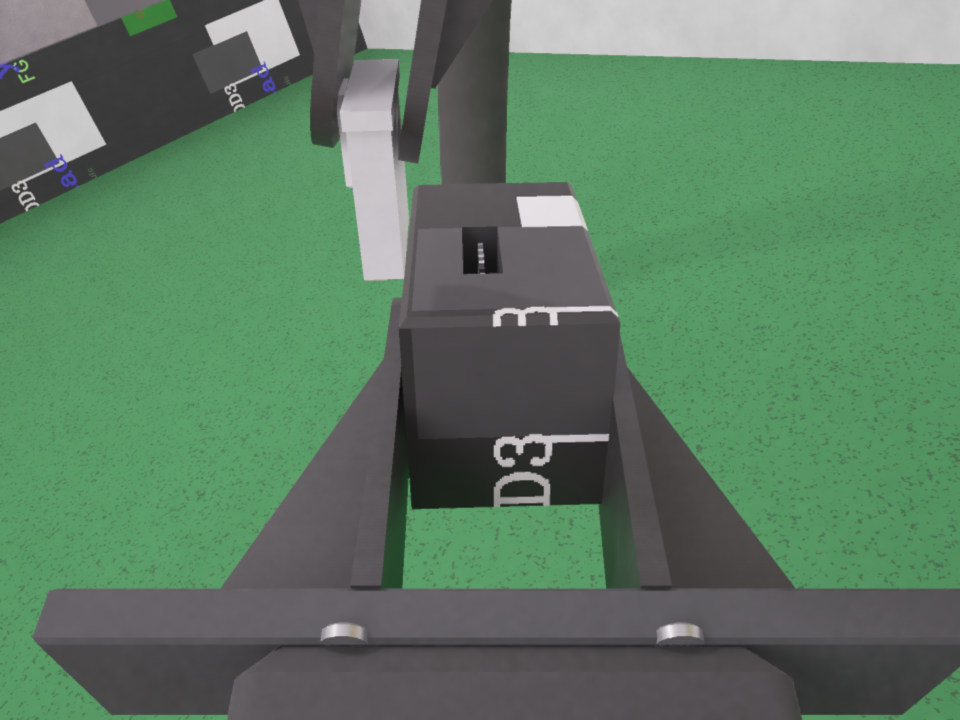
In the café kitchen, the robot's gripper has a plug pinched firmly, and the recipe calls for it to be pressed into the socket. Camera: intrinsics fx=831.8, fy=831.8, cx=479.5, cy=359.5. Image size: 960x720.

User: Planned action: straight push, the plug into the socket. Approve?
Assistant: Not yet. Swing the plug's rear end 5° farther from the camera, pivoting on its leading end. Shift the plug 12 mm right and 14 mm farther from the camera. Then push it straight in.

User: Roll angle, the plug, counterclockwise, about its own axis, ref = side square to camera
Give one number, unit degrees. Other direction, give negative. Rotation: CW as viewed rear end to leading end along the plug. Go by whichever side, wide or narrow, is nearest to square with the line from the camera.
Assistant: -6

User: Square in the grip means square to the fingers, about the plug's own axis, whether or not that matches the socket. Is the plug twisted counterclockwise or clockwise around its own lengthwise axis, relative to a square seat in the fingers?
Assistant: counterclockwise
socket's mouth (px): [481, 249]
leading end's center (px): [388, 249]
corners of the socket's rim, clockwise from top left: [461, 227], [497, 226], [503, 273], [463, 274]
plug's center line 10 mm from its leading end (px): [380, 171]
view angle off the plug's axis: 61°
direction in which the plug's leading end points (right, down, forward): [0.02, 0.80, 0.60]
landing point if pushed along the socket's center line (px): [391, 300]
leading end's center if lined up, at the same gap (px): [480, 201]
